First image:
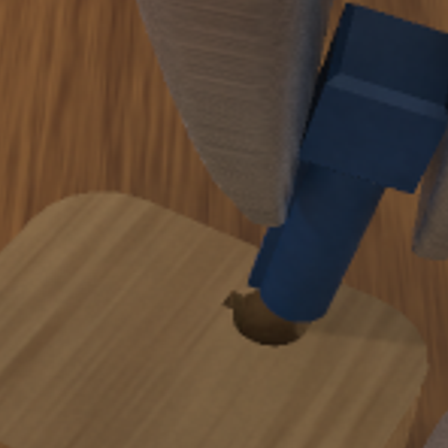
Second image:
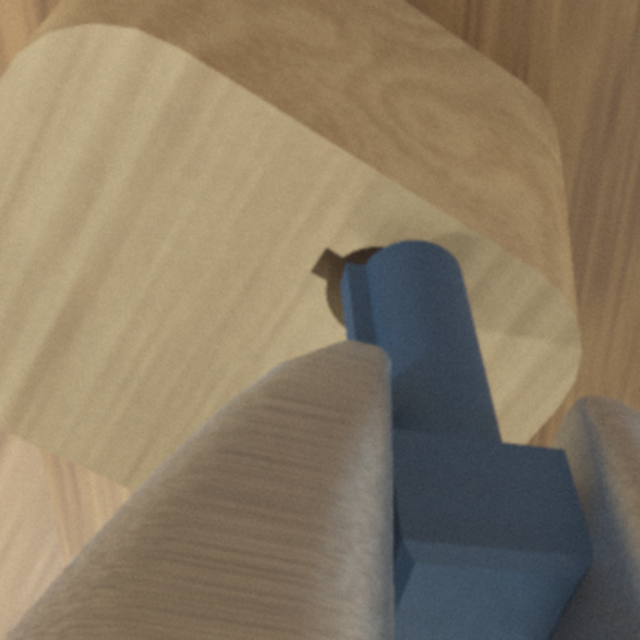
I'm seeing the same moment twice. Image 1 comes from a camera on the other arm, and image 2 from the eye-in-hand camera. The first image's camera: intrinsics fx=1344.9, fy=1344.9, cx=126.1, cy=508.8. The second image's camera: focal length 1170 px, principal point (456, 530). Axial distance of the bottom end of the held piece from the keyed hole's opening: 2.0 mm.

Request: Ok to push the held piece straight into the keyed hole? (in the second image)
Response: Not yet. Tilt the held piece's rear end 10° left and 4° to the near side, pivoting on its tip. Twist it 18° clockwise, as seen from its rear end. Move the held piece 2.8 mm left and 2.7 mm to the far side. Then guide it straight in.

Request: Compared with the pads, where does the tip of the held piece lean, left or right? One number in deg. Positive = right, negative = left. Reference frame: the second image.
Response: -8
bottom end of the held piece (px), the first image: (294, 293)
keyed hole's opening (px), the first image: (271, 317)
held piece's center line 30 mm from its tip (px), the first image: (369, 123)
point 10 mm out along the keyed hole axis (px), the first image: (279, 261)
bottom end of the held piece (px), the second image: (411, 284)
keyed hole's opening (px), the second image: (379, 295)
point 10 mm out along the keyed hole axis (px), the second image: (371, 353)
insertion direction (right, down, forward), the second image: [0.02, -0.67, 0.74]
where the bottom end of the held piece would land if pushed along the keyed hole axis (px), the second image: (412, 274)
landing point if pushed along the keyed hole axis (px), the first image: (293, 304)

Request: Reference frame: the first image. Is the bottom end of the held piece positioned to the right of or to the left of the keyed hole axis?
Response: right
